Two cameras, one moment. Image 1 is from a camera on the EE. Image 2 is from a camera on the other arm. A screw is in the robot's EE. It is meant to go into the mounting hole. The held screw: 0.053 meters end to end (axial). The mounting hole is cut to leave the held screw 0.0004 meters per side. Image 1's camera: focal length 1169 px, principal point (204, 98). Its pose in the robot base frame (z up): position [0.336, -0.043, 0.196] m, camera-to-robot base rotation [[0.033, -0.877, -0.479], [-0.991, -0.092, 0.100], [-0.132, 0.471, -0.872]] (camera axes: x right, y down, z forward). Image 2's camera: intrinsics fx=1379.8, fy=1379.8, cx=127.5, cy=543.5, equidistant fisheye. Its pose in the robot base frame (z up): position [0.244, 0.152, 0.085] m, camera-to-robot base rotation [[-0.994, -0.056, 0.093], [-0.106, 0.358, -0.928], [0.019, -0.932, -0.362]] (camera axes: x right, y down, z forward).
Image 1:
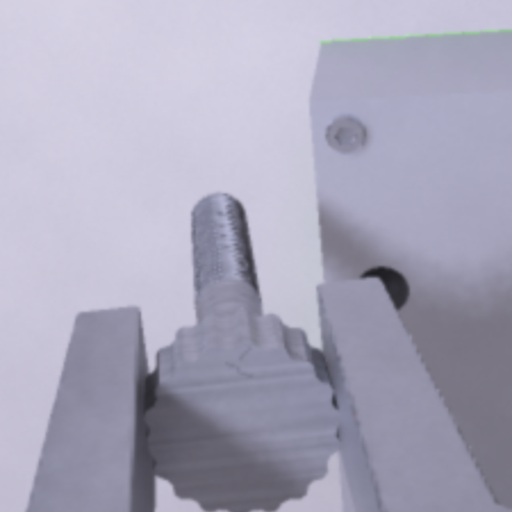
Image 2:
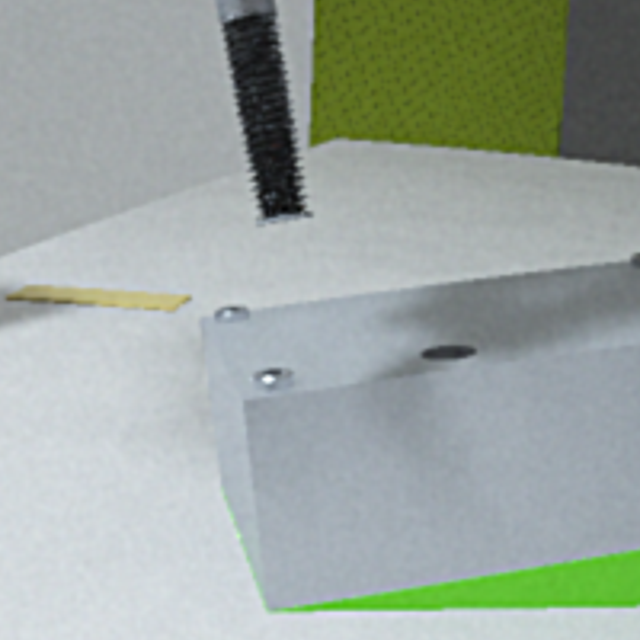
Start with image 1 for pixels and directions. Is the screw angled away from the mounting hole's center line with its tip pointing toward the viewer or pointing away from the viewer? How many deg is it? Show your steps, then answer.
If it were straight, the screw would be seen about 26° from end-on
It's seen about 23° from end-on
Its rear end leans 26 - 23 = 3° toward the viewer, so its tip points away from the viewer
So: 3° away

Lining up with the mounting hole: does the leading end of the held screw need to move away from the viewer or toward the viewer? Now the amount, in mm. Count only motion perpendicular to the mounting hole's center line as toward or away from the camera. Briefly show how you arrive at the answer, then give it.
Image 1: tip at (218, 217), mounting hole at (382, 290)
Image 2: tip at (284, 221), mounting hole at (448, 352)
Let g be the gap along the axis, d the offset away from image 1's camera, and s the offset to the right in image 1
s ≈ -26.1 mm
In image 1 it looks -9.1 mm out along the axis: 0.47 g + 0.87 d + 0.12 s = -9.1
In image 2 it looks 18.9 mm out along the axis: 0.97 g + 0.01 d + 0.26 s = 18.9
Solving: g = 26.7 mm, d = -21.3 mm
So: 21.3 mm away

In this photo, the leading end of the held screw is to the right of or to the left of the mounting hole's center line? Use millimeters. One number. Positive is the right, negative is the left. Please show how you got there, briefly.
Tip at (218, 217), mounting hole at (382, 290)
Gap along the axis ≈ 26.9 mm
Pushed straight in, it lands at (241, 148)
Its miss has a component of 160.8 px to the left
Scale that way ≈ 6.16 px/mm
Offset = 160.8 / 6.16 = 26.1 mm
So: -26.1
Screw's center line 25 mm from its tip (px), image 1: (227, 298)
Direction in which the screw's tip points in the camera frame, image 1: [-0.03, -0.29, 0.96]
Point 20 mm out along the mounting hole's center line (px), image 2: (437, 224)
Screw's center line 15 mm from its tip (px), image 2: (265, 110)
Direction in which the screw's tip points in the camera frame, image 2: [0.17, 0.97, 0.19]
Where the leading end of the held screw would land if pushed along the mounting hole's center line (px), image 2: (306, 414)

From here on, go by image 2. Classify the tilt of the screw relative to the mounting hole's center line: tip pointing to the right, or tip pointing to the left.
Right

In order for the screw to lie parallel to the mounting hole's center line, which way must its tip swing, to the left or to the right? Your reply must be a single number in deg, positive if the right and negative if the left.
-3
